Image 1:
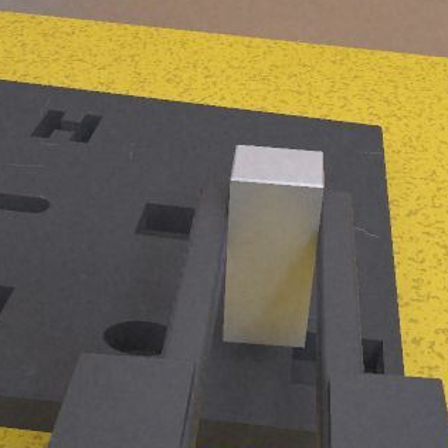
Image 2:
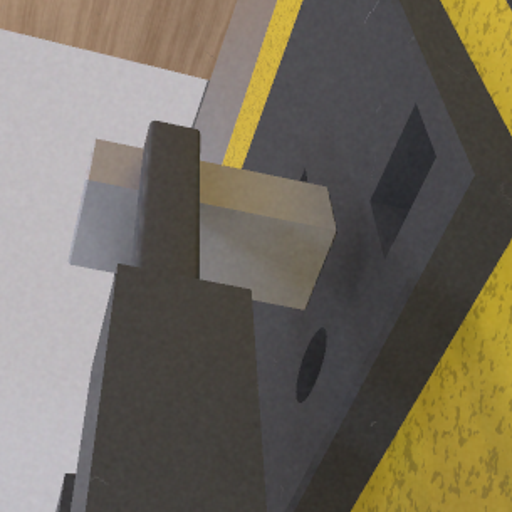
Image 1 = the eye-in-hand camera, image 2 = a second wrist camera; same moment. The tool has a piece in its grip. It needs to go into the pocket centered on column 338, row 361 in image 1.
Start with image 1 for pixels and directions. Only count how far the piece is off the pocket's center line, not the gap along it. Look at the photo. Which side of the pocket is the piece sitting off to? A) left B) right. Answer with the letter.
A
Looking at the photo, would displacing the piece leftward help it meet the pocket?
No
